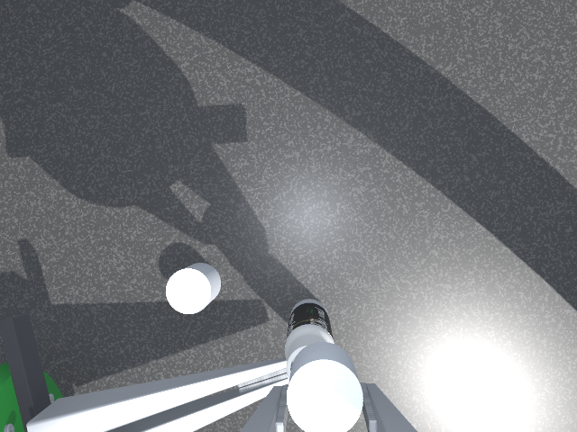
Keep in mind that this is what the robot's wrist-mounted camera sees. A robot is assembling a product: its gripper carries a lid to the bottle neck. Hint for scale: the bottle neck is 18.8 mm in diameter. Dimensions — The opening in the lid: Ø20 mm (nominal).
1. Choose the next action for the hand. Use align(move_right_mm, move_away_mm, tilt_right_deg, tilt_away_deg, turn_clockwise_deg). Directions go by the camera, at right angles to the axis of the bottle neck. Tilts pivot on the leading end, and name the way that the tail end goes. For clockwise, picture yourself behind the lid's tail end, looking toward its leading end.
align(-4.9, 0.4, 1, 5, 0)

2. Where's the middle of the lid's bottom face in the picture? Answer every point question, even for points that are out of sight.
(323, 374)

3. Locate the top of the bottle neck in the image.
(310, 369)

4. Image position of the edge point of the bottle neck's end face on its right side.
(333, 368)

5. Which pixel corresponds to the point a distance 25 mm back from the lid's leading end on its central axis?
(324, 396)

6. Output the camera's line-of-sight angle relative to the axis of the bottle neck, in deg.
20°

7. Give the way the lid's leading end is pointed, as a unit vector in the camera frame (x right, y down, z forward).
[0.06, 0.07, 1.00]

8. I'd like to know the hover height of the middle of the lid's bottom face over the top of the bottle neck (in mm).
7 mm

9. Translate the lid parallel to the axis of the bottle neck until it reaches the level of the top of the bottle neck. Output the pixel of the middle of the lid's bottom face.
(322, 368)

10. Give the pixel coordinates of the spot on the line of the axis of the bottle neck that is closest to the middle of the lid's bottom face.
(310, 375)
